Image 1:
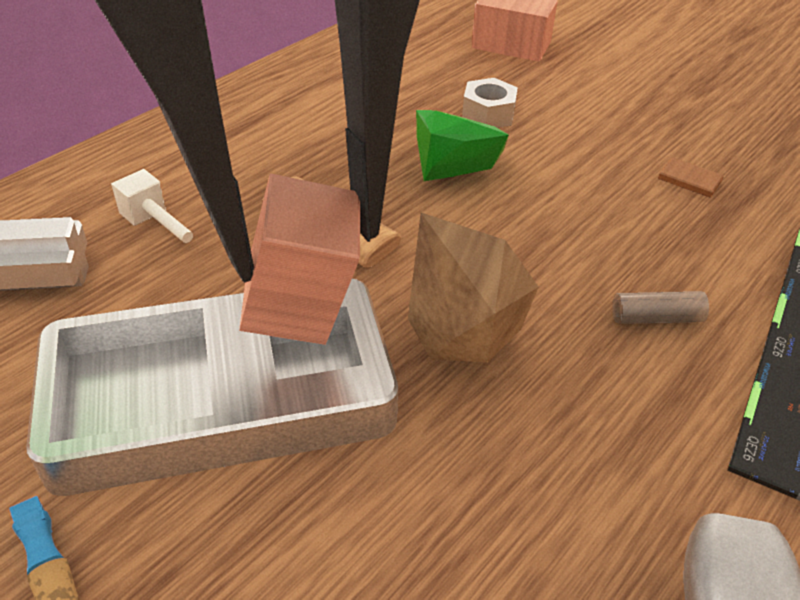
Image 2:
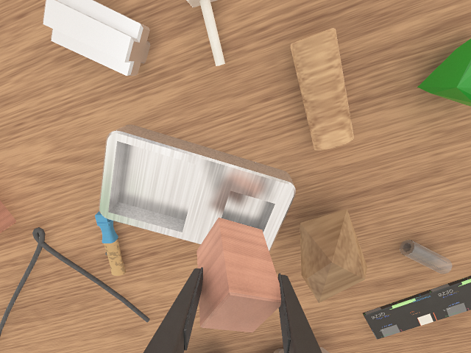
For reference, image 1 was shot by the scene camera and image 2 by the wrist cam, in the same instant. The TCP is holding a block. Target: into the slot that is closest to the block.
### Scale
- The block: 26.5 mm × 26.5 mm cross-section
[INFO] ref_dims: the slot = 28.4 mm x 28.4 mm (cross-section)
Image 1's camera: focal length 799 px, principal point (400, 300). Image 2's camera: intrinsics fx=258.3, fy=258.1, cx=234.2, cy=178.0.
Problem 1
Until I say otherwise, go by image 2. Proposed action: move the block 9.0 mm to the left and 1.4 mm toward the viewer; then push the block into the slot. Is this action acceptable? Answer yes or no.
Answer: No. That move goes the wrong way. Swing the block's tail end 11° to the left and 12° toward the viewer, pivoting on its tip. Twist it 11° anticlockwise, as seen from its tail end. Move the block 9.0 mm to the right and 1.4 mm toward the viewer. Then slide it straight in.
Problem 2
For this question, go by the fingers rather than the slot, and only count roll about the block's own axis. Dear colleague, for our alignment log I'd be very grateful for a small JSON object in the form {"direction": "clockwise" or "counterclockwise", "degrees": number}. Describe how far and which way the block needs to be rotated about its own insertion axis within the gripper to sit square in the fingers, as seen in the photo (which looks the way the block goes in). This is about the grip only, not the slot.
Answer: {"direction": "counterclockwise", "degrees": 27}
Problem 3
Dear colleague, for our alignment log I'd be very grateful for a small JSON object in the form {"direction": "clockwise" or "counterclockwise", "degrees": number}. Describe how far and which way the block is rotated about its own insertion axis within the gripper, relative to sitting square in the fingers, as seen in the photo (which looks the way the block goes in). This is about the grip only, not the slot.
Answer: {"direction": "clockwise", "degrees": 27}
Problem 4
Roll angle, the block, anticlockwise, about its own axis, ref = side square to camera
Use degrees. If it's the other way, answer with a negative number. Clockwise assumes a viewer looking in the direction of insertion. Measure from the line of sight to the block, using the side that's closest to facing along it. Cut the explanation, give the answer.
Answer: -35
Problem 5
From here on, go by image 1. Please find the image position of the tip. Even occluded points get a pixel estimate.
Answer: (285, 305)
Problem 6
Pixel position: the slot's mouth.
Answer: (313, 341)
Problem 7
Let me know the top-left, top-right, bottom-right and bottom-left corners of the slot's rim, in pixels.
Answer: (266, 318), (346, 306), (362, 365), (276, 379)
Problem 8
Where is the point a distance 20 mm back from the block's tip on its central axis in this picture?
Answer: (298, 264)
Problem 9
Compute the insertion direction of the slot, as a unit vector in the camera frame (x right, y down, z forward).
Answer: [-0.02, 0.72, 0.69]
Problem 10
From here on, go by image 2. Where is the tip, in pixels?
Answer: (229, 239)
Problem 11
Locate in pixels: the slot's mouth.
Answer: (245, 216)
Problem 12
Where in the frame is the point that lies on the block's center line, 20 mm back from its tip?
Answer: (234, 270)
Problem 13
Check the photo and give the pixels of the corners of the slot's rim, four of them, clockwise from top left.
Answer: (230, 190), (275, 203), (259, 240), (217, 228)
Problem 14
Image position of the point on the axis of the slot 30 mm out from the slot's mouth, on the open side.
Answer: (245, 247)
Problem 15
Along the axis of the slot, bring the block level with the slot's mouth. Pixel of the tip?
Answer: (231, 217)
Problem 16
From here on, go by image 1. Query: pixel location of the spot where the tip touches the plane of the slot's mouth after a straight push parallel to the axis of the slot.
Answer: (290, 352)
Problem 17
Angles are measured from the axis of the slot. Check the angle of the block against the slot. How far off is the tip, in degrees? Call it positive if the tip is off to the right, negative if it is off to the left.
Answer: -15°
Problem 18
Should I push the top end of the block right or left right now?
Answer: Left
